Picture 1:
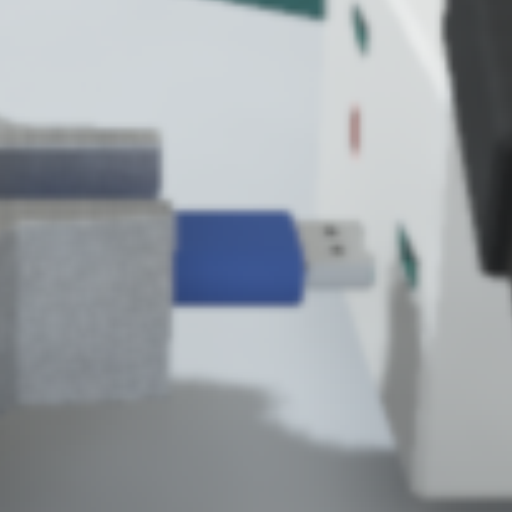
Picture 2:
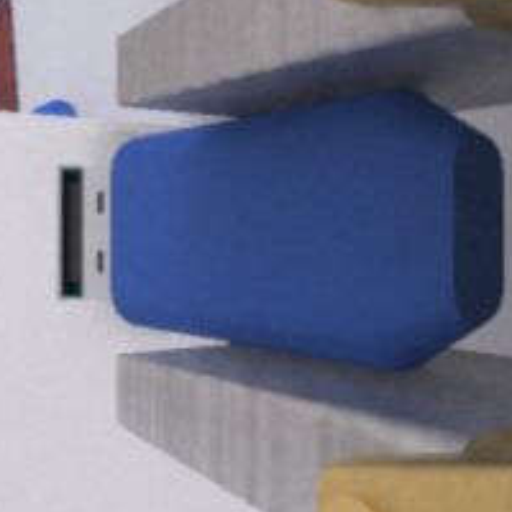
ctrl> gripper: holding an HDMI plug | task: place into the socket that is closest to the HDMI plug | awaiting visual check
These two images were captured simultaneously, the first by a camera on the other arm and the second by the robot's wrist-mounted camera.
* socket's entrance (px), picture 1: (407, 258)
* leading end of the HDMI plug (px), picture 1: (366, 257)
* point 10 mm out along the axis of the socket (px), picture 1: (330, 258)
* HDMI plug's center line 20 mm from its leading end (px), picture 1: (210, 257)
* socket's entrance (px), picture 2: (81, 232)
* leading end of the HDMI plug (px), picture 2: (101, 232)
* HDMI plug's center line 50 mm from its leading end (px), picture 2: (476, 228)
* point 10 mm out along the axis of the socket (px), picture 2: (123, 232)
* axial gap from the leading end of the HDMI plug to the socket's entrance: 5.3 mm
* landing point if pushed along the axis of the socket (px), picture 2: (79, 232)
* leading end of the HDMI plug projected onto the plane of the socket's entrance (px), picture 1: (408, 256)
